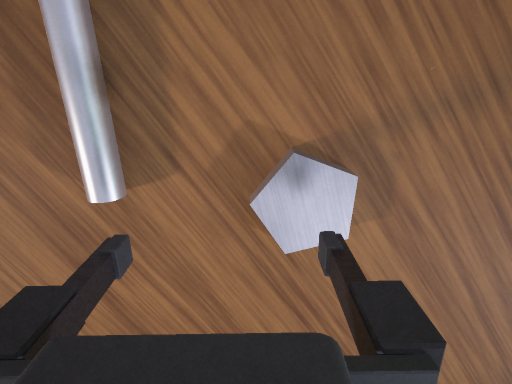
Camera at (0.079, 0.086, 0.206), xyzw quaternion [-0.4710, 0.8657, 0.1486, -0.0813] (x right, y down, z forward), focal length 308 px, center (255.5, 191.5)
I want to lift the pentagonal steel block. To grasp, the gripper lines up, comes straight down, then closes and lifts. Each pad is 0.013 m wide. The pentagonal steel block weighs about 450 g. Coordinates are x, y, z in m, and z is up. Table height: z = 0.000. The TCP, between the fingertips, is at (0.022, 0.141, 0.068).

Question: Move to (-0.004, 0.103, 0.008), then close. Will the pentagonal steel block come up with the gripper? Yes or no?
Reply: Yes
